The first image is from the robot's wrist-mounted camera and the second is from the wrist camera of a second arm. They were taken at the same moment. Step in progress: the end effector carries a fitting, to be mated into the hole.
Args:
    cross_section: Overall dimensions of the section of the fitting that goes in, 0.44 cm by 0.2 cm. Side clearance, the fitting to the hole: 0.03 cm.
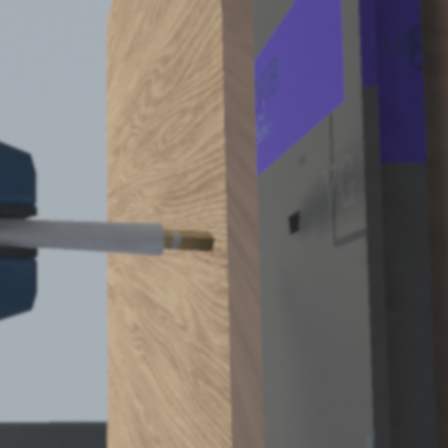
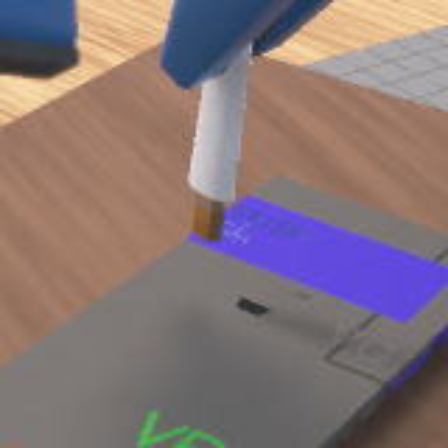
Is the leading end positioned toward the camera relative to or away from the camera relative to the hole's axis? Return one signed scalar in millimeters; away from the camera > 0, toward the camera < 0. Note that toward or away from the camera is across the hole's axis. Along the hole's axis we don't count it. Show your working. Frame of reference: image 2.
Image 2: leading end at (205, 236), hole at (251, 307)
Image 1: leading end at (211, 241), hole at (294, 223)
Let g be the gap along the axis, d the offset away from image 2's camera, and s the offset to the right in image 2
s ≈ -7.2 mm
In image 2 it looks 8.8 mm out along the axis: 0.85 g + 0.53 d + 0.01 s = 8.8
In image 1 it looks 2.3 mm across the axis (down is positive): -0.78 d - 0.62 s = 2.3
Solving: g = 8.7 mm, d = 2.8 mm
Answer: 2.8
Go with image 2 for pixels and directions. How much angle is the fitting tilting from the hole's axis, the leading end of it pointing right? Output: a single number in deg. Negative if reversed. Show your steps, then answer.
Leading end at (205, 236)
20 mm back along its center line: (223, 93)
If it were straight, that would be at (218, 96)
The difference has a component of 5.5 px right
At about 7.98 px/mm, that's 5.5 / 7.98 = 0.7 mm
Its back end leans asin(0.7 / 20) = 2° that way, so its leading end points left
Answer: -2
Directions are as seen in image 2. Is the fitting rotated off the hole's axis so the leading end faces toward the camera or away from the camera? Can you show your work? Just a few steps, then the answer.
If it were straight, the fitting would be seen about 61° from end-on
It's seen about 63° from end-on
Its back end leans 63 - 61 = 2° away from the camera, so its leading end points toward the camera
Answer: toward
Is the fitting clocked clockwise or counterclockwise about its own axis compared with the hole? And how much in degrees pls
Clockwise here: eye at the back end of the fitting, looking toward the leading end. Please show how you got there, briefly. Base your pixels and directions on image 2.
Across its leading end, its midline runs from (199, 237) to (211, 234)
Matched to the hole, that would run from (201, 238) to (209, 233)
So it's rolled about 20° clockwise
Answer: clockwise, 20°
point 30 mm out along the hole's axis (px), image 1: (52, 226)
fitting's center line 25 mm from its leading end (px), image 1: (25, 233)
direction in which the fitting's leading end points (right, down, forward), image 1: [1.00, 0.05, -0.03]
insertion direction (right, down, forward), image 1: [1.00, -0.01, -0.03]
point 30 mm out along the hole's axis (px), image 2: (276, 100)
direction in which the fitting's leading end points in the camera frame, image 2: [-0.06, 0.81, 0.58]
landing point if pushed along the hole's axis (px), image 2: (200, 291)
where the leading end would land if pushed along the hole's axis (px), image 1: (277, 241)
